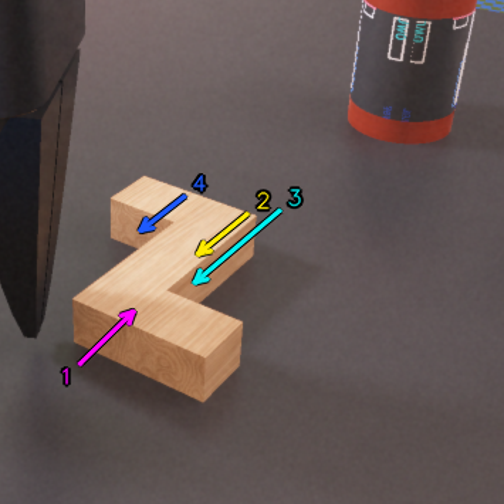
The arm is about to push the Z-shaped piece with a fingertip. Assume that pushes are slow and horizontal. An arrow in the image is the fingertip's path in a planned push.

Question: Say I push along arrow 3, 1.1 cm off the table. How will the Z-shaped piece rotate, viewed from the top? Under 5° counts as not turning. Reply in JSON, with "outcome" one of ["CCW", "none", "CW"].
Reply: {"outcome": "CW"}
